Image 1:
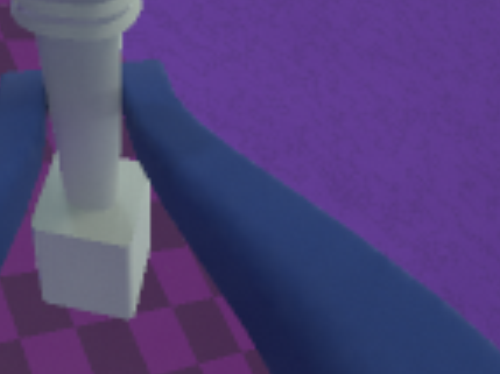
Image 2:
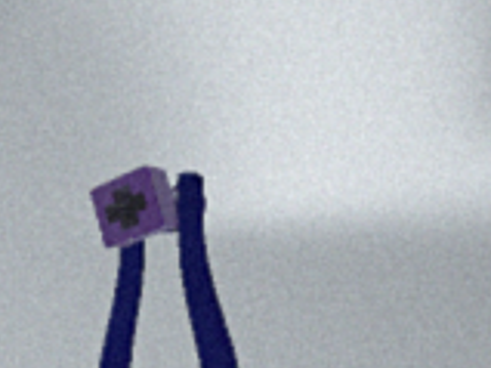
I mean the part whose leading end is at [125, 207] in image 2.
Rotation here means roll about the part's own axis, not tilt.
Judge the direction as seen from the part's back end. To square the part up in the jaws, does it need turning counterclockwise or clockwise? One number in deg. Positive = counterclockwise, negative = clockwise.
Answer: 18

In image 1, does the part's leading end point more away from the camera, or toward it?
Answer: Away

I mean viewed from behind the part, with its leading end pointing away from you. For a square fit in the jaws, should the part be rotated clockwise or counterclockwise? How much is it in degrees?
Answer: Counterclockwise, 18°

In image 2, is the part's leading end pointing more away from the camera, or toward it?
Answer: Toward
